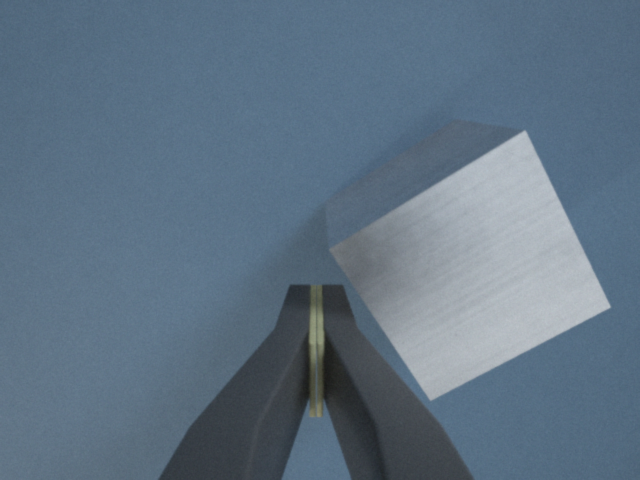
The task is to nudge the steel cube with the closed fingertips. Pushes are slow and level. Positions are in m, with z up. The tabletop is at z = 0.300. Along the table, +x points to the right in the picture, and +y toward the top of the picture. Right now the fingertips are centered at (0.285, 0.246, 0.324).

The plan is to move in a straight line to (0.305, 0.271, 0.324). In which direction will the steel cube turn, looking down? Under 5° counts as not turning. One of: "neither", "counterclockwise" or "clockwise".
clockwise
